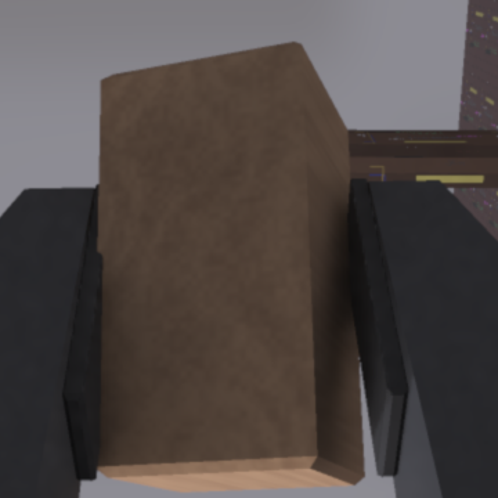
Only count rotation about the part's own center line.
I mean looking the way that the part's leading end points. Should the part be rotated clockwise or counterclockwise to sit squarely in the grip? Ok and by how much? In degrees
clockwise, 18 degrees
